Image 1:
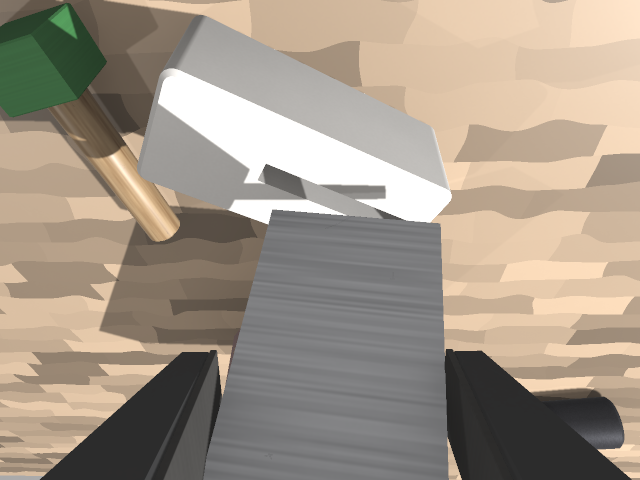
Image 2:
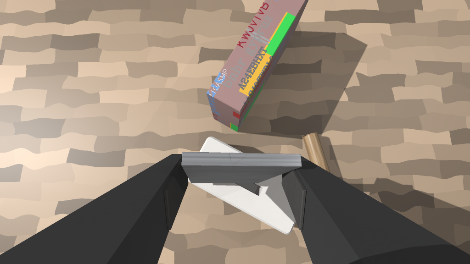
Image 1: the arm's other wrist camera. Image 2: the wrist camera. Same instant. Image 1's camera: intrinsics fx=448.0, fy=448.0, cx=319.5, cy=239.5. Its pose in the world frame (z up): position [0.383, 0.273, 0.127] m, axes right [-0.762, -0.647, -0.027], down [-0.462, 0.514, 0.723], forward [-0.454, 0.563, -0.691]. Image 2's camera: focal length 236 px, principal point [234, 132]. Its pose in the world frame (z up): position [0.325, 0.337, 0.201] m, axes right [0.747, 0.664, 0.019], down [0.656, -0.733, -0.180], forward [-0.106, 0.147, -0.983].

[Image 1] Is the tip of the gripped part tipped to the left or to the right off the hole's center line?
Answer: Right
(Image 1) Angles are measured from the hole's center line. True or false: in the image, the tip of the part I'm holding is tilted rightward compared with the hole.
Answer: True
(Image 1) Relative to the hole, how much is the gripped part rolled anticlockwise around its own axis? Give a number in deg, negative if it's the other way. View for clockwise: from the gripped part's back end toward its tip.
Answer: 28
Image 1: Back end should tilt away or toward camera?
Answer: toward
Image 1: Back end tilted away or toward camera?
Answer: away
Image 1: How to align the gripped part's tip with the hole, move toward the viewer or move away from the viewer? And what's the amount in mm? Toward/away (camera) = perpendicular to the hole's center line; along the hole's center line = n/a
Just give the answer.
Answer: Away, 1.7 mm
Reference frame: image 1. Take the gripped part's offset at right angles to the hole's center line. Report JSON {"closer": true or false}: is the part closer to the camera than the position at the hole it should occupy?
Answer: {"closer": true}
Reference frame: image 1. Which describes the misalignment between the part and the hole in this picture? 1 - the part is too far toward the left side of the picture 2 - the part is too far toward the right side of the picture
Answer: 2
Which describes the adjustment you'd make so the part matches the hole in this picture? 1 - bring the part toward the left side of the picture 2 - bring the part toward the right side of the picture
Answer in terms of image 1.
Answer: 1
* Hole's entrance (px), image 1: [336, 201]
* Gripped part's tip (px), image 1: [354, 221]
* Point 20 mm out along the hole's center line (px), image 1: [336, 253]
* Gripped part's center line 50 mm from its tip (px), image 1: [332, 412]
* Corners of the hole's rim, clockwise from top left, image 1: [265, 163], [409, 221], [397, 235], [257, 180]
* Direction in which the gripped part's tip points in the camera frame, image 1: [0.14, -0.79, 0.60]
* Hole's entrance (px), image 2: [232, 176]
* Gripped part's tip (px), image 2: [224, 179]
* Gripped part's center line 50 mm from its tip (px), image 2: [234, 168]
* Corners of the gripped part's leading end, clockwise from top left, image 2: [191, 175], [257, 176], [257, 183], [191, 183]
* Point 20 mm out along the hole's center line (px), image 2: [232, 176]
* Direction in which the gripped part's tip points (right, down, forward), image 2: [-0.13, 0.29, 0.95]
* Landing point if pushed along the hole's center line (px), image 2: [225, 179]
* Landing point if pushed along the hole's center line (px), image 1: [353, 196]
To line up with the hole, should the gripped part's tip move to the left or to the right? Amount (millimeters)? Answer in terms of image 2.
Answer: Right, 4.9 mm
